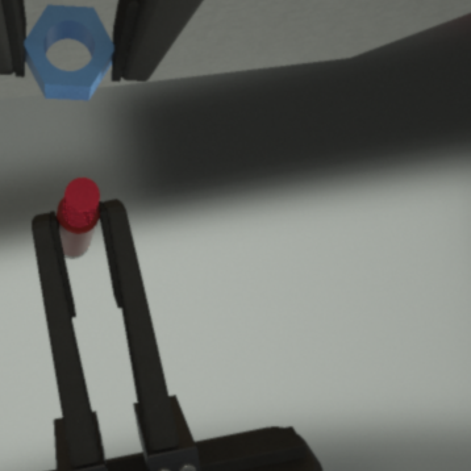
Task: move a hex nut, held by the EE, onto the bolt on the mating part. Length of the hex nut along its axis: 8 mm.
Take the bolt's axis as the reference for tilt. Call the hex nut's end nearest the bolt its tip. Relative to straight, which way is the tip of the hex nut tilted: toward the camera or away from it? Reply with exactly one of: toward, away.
away

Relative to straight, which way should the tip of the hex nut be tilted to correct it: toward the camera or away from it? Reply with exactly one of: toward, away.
toward

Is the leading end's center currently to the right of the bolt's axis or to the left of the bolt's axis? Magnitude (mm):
left, 7 mm

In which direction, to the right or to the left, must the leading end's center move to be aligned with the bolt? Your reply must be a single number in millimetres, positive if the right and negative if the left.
7

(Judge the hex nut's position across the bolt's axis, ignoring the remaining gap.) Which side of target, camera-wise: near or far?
Far.

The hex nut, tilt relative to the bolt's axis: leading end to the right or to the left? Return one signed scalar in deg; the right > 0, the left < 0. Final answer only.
0

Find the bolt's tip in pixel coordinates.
(82, 194)

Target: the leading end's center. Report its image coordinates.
(68, 62)

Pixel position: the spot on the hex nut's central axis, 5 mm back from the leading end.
(68, 52)

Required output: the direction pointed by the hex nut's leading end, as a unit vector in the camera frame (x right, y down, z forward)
[-0.05, 0.01, 1.00]

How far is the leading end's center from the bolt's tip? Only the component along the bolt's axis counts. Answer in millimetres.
40 mm

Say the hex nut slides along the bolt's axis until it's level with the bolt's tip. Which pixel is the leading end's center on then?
(63, 129)
